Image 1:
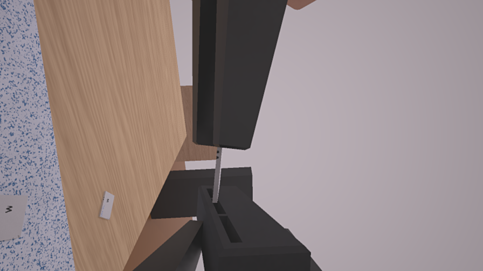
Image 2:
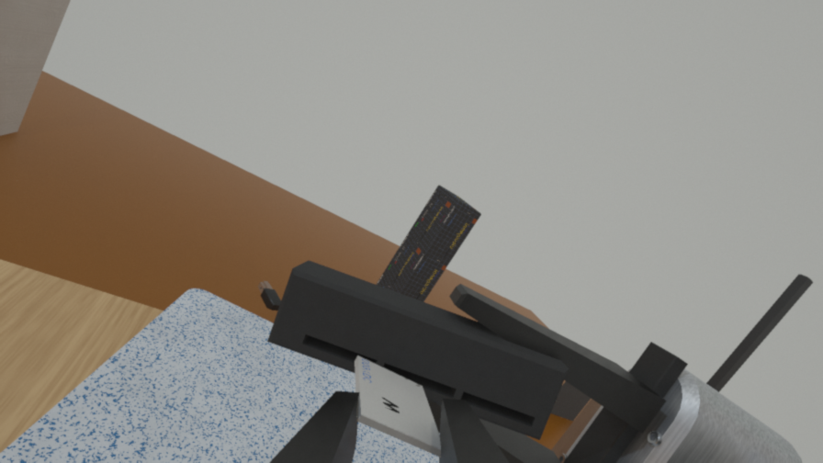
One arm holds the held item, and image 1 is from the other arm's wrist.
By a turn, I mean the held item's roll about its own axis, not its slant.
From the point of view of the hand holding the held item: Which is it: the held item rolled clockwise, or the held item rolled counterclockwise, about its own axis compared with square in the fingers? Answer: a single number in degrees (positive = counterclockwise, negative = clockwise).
-26

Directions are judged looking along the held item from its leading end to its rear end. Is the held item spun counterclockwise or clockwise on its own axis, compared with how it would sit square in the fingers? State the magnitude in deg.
counterclockwise, 26 deg

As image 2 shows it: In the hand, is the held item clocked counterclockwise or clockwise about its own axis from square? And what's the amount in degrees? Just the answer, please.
clockwise, 26 deg
